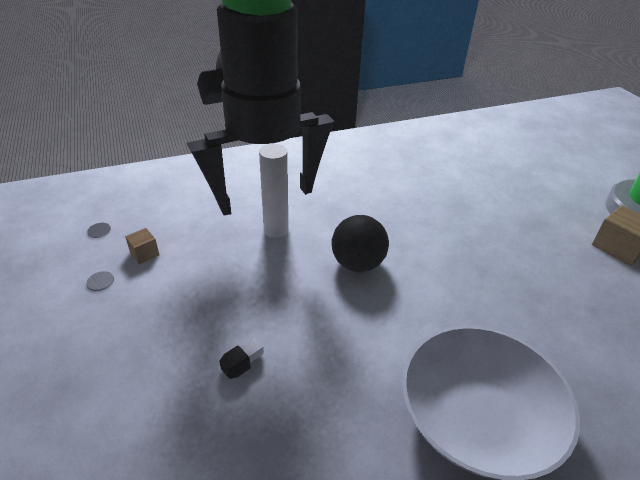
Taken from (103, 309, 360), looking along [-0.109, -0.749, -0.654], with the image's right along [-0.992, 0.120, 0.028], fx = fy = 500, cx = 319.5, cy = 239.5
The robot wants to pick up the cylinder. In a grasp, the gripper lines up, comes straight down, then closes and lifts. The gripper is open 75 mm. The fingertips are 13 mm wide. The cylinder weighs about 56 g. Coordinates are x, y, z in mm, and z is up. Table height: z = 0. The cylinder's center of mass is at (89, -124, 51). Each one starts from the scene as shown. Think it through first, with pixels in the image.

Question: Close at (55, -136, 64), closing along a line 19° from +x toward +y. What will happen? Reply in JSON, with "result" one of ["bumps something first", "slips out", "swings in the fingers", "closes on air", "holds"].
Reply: Open fingertips: (273, 183) and (337, 167)
Their height above the table: 64 mm
Way in: a finger hits the cylinder at (273, 154).
Answer: {"result": "bumps something first"}

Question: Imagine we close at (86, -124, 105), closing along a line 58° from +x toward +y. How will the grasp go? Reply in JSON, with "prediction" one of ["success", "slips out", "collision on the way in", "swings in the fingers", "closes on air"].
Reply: Open fingertips: (256, 166) and (294, 131)
Their height above the table: 105 mm
Way in: clear.
Between the pads: nothing. They close 3 mm short of it.
Answer: {"prediction": "closes on air"}

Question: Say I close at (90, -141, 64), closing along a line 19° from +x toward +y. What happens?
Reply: Open fingertips: (239, 181) and (305, 166)
Their height above the table: 64 mm
Way in: clear.
The fingers overlap it by 38 mm from their tips.
They only catch its edge, so the first finger pushes it aside.
Answer: A finger catches its edge, and pushes it aside.

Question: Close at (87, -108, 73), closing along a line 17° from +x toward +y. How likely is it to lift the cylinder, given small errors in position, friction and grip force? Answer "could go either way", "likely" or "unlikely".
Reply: Open fingertips: (241, 192) and (312, 176)
Their height above the table: 73 mm
Way in: clear.
The fingers overlap it by 29 mm from their tips.
They only catch its edge, so the first finger pushes it aside.
Answer: unlikely

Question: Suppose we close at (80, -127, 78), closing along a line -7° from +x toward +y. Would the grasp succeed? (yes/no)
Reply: Open fingertips: (246, 168) and (319, 170)
Their height above the table: 78 mm
Way in: clear.
The fingers overlap it by 24 mm from their tips.
Width at the pads: 29 mm
Once gripped, the pads press on it about 5° from head-on.
Weight: about 56 g
Center of mass: (274, 192), 3 mm horizontally from the middle of where it's gripped
The pads can hold that.
Answer: yes

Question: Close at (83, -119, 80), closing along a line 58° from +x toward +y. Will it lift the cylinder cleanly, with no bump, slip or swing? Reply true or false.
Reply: Open fingertips: (261, 191) and (297, 154)
Their height above the table: 80 mm
Way in: clear.
The fingers overlap it by 22 mm from their tips.
Width at the pads: 27 mm
Once gripped, the pads press on it about 10° from head-on.
Weight: about 56 g
Center of mass: (274, 192), 9 mm horizontally from the middle of where it's gripped
The pads can hold that.
Answer: true
